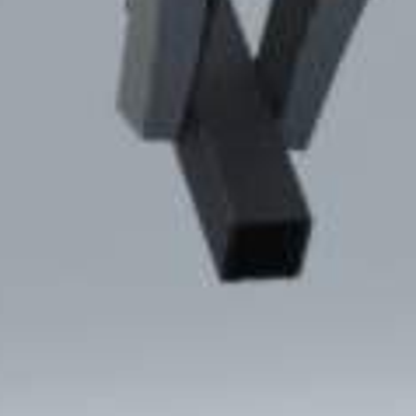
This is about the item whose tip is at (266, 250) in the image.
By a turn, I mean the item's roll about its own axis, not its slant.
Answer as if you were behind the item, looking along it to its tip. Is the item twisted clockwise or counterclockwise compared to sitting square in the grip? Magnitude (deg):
11 degrees clockwise

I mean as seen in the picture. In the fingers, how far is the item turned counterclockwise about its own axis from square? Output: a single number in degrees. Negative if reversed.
+11

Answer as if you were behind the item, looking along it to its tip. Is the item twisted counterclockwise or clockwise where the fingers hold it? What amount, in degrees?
11 degrees clockwise

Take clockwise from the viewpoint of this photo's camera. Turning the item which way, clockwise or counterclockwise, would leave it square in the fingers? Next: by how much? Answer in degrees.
11 degrees clockwise
